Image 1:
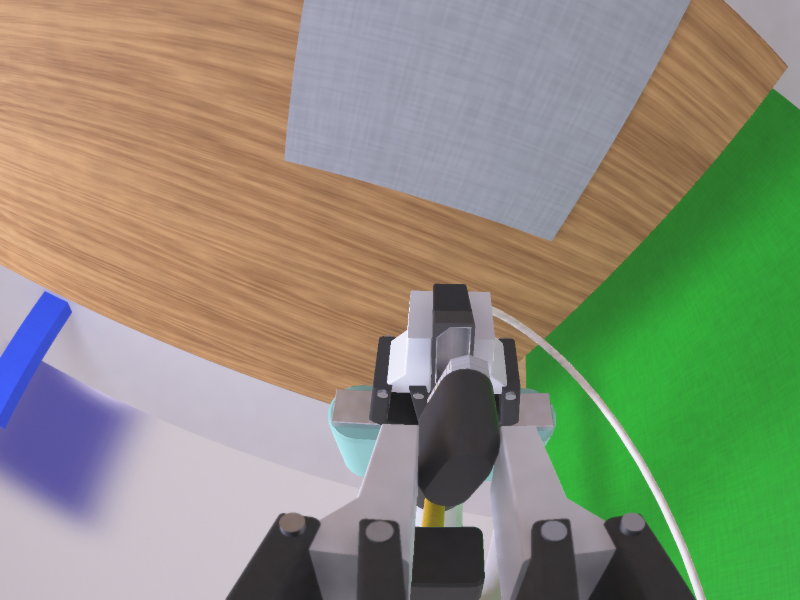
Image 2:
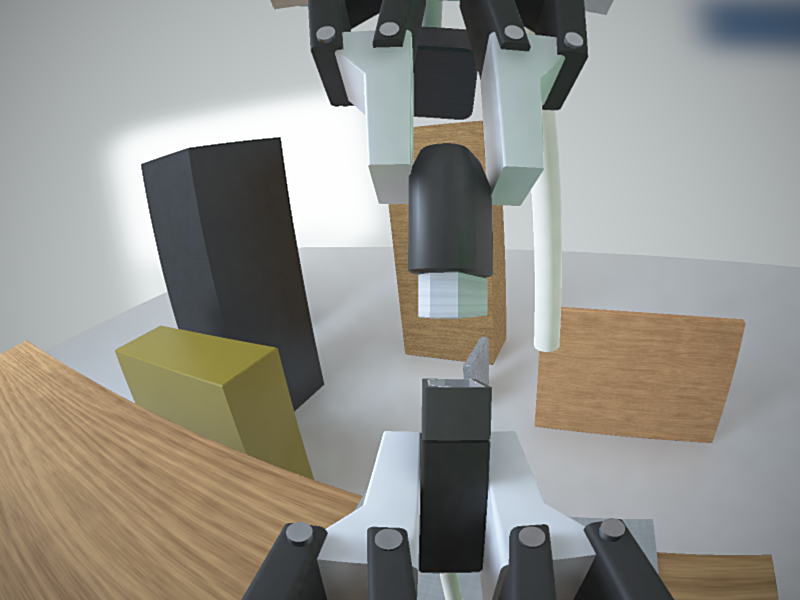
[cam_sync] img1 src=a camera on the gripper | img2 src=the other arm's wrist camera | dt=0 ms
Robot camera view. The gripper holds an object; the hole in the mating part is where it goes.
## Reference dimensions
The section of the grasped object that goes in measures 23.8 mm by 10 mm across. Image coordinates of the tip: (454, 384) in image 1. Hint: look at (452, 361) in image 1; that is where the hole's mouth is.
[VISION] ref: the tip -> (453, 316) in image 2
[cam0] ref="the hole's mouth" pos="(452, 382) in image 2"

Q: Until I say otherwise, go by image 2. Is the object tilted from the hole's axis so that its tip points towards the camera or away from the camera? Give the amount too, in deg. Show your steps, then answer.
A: Tip at (453, 316)
30 mm back along its center line: (452, 187)
If it were straight, that would be at (452, 192)
The difference has a component of 5.6 px towards the camera
At about 1.56 px/mm, that's 5.6 / 1.56 = 3.6 mm
Its rear end leans asin(3.6 / 30) = 7° that way, so its tip points away from the camera
Answer: away, 7°
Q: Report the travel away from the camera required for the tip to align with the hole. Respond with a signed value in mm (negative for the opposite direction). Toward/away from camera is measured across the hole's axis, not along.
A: 0.0
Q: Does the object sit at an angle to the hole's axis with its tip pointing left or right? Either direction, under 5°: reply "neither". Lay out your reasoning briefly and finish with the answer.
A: Tip at (453, 316)
30 mm back along its center line: (452, 187)
If it were straight, that would be at (452, 192)
The difference has a component of 0.6 px right
At about 4.21 px/mm, that's 0.6 / 4.21 = 0.1 mm
Its rear end leans asin(0.1 / 30) = 0° that way
Answer: neither
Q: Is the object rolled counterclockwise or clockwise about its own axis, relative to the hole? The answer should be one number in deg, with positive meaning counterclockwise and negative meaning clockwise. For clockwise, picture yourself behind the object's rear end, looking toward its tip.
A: -23
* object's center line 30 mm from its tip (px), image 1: (456, 459)
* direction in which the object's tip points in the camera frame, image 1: [0.08, -0.46, 0.89]
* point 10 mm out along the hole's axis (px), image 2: (453, 338)
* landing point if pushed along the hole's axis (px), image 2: (452, 382)
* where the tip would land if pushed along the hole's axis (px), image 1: (452, 361)
